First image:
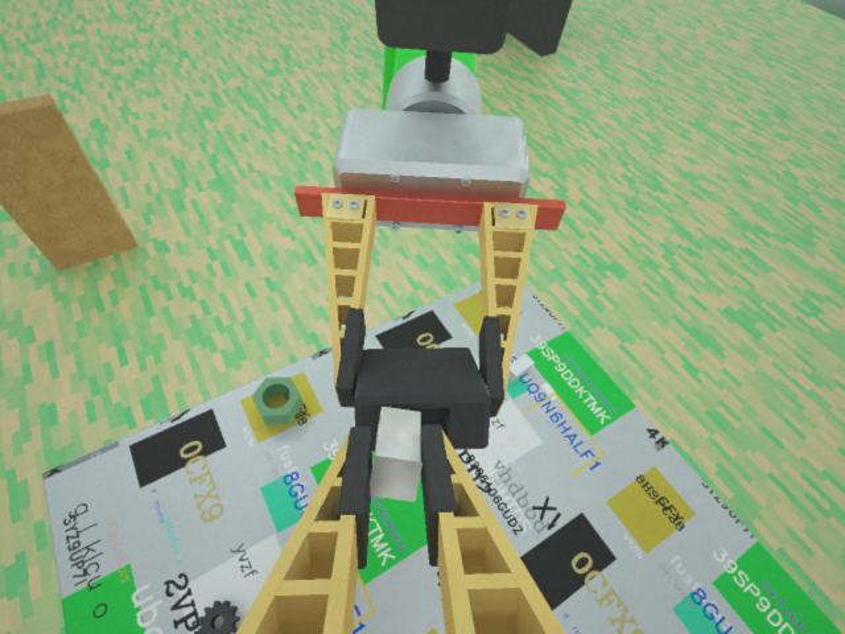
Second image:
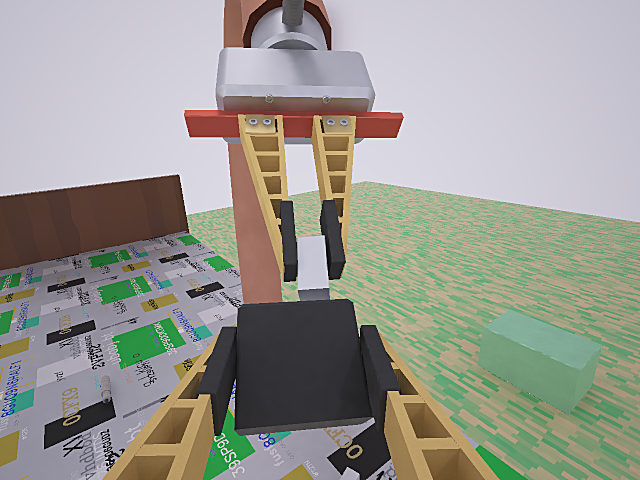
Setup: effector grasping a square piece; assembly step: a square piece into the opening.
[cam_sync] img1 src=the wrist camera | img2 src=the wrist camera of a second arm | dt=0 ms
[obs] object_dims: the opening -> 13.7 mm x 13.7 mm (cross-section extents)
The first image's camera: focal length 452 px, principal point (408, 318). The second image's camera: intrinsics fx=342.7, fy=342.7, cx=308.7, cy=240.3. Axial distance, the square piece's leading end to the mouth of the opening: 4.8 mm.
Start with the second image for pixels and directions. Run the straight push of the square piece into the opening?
Not yet. Tilt the square piece's back end 2.9 deg to the left, pivoting on its tip. Twist it 9.0 deg anticlockwise, as seen from its back end. Shift the square piece 10.8 mm to the left and 2.0 mm away from the viewer. Then slide it straight in.
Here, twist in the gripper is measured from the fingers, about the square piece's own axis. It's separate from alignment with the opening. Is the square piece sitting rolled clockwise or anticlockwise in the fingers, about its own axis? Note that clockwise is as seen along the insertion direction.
clockwise
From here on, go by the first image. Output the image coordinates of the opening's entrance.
(428, 426)
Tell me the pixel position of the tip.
(398, 426)
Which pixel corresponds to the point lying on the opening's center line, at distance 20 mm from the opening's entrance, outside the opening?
(433, 461)
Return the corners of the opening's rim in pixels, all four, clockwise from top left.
(409, 409), (448, 408), (447, 442), (409, 443)
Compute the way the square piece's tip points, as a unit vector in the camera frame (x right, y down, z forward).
[0.02, -0.31, 0.95]
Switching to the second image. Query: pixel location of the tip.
(314, 295)
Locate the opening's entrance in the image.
(290, 310)
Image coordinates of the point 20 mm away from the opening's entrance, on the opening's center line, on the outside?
(288, 269)
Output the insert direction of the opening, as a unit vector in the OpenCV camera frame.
[0.09, 0.83, -0.56]
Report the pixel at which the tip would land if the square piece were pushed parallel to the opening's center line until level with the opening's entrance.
(315, 305)
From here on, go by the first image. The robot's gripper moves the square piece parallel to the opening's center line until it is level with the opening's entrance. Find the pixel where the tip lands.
(398, 419)
